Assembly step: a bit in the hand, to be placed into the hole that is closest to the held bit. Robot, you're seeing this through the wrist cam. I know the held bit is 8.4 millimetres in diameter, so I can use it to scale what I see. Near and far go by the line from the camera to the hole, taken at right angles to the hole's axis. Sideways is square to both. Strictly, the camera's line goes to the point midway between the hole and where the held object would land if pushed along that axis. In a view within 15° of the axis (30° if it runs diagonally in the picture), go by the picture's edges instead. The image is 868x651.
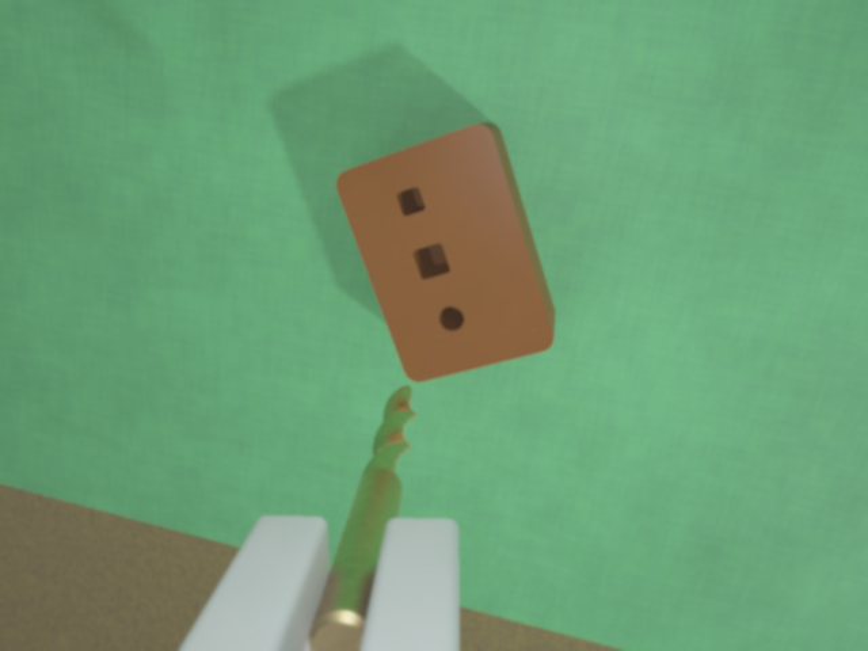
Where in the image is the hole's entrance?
(451, 318)
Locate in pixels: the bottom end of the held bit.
(403, 398)
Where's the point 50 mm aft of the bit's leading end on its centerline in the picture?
(383, 477)
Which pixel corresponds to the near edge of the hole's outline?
(457, 308)
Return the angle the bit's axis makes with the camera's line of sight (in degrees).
18°
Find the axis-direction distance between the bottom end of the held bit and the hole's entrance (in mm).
73.5 mm
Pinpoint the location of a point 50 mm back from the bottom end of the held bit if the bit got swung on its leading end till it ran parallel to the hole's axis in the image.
(344, 501)
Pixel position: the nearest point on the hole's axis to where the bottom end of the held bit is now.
(405, 400)
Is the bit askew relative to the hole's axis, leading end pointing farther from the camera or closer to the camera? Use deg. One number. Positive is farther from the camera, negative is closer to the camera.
10
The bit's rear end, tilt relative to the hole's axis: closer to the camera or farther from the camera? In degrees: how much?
Closer, 10°
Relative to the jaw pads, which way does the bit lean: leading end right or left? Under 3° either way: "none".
none
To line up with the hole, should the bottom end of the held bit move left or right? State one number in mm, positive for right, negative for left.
0.6
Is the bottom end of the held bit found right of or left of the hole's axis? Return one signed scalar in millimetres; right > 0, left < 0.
-0.6
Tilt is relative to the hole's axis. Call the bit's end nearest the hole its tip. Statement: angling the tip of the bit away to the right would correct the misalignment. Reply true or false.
true
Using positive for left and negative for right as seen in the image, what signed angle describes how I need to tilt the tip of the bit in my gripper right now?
-5°
